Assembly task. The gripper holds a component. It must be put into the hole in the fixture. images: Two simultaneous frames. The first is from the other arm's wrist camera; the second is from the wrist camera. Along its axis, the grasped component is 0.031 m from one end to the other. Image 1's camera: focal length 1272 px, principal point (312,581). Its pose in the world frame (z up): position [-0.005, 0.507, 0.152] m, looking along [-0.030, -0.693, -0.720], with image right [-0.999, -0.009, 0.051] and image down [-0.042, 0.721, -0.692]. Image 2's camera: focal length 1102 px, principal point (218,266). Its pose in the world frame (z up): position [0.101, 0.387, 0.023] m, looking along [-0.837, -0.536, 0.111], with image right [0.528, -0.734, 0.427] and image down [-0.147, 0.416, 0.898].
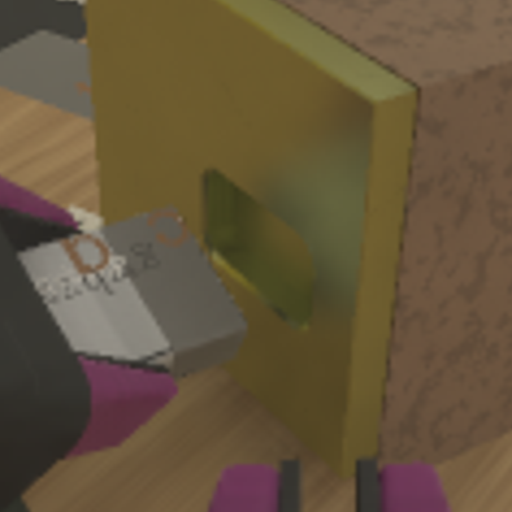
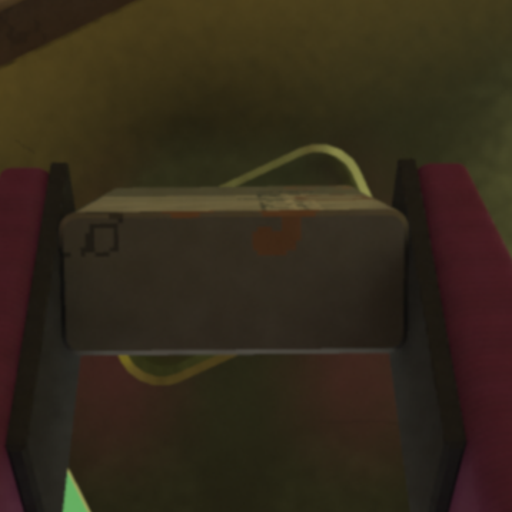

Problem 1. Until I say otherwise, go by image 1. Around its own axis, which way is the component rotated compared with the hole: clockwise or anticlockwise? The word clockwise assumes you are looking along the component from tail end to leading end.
clockwise
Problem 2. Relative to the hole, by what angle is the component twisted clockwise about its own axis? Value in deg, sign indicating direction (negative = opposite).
25
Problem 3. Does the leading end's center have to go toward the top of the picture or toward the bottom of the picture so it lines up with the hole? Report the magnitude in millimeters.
2.4 mm up
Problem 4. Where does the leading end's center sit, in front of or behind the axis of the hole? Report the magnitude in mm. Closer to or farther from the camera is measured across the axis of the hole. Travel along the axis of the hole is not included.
3.3 mm behind
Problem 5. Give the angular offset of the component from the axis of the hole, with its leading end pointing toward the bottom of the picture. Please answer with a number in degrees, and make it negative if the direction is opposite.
0
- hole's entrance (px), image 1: (254,249)
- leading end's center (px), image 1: (204,281)
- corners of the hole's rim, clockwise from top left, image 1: (203,163), (312,249), (307,336), (204,248)
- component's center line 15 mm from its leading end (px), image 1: (125,309)
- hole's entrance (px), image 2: (238,266)
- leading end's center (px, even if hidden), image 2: (233,239)
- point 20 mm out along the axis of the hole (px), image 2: (239,294)
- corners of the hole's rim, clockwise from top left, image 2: (79,260), (337,139), (398,273), (143,390)
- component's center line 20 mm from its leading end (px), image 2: (233,264)
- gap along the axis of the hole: 9.2 mm
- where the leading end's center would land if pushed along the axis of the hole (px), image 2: (233,230)
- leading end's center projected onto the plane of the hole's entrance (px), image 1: (250,265)
